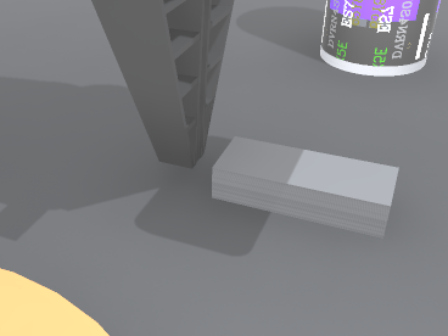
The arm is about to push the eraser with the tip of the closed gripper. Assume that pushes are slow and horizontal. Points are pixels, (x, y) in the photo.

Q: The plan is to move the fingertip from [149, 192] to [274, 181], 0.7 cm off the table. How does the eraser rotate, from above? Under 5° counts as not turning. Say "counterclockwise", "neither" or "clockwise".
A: clockwise
